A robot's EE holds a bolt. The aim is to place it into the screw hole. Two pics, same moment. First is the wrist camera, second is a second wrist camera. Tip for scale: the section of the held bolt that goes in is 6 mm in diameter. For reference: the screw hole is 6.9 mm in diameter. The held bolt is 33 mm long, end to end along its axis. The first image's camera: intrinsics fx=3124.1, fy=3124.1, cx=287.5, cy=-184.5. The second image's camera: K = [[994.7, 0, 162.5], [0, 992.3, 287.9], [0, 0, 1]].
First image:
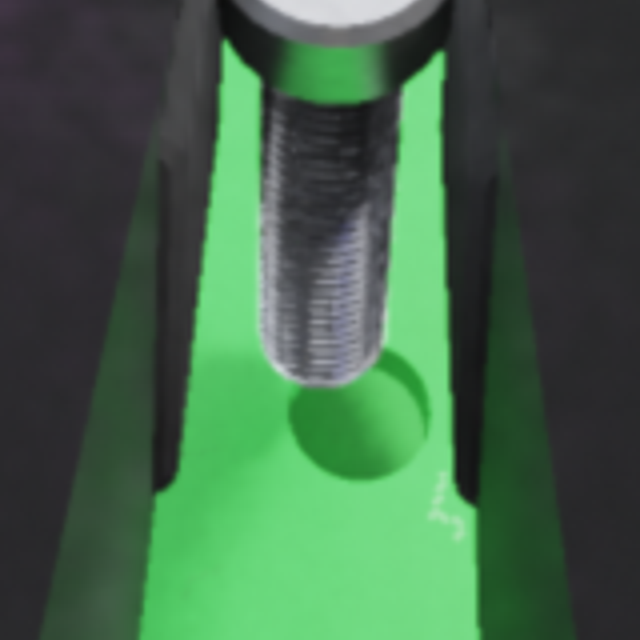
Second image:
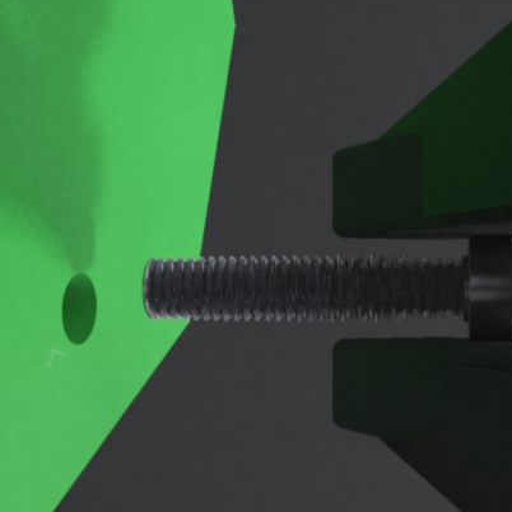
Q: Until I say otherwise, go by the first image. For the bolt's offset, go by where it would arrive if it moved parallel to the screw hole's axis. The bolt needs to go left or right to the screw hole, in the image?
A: Right

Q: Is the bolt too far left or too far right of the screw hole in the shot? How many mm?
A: Left, 2.4 mm

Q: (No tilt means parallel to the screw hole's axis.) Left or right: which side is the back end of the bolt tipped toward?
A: Left

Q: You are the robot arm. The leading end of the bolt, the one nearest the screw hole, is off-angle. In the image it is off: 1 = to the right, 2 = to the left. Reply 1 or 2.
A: 1

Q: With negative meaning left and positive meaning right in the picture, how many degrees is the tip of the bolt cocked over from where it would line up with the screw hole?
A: 3.6°

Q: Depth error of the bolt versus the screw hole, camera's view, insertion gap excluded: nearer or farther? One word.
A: farther

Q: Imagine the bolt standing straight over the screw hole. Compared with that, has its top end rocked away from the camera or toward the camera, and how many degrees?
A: Away from the camera, 8.2 degrees.

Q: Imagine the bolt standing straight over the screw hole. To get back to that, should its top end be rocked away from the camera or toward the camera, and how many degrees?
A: Toward the camera, 8.2 degrees.
